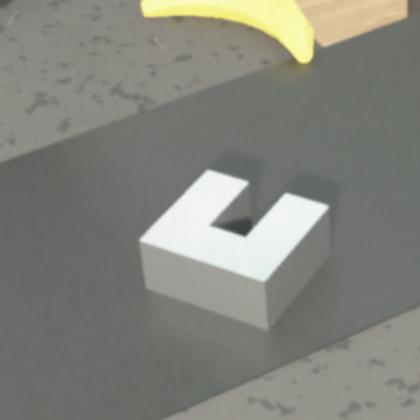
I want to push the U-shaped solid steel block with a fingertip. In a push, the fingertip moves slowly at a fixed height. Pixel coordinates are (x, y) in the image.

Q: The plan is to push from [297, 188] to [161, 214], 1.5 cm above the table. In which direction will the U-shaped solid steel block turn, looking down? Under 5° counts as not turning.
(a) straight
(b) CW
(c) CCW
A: c
